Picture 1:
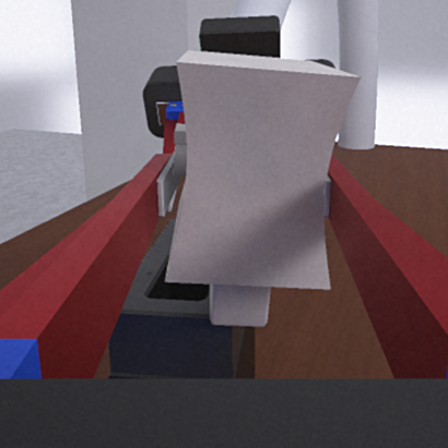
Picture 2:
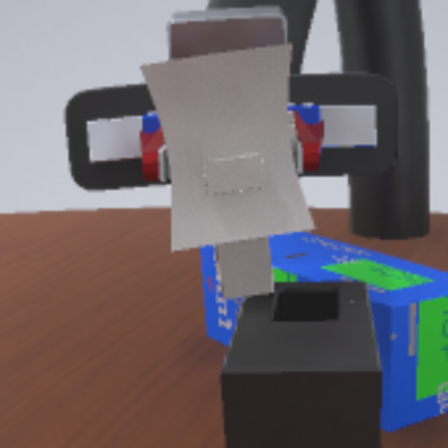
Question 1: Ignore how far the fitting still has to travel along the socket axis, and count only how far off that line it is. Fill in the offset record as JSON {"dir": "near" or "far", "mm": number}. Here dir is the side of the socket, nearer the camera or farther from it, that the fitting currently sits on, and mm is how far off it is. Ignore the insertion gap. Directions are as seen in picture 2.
{"dir": "far", "mm": 19}
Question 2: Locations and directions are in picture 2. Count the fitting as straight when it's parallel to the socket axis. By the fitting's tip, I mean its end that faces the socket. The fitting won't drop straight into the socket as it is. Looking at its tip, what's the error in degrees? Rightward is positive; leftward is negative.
+5°
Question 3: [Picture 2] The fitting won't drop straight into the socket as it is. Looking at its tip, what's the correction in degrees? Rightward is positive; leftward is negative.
-5°
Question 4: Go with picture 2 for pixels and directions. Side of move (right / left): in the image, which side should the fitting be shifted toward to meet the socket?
Right
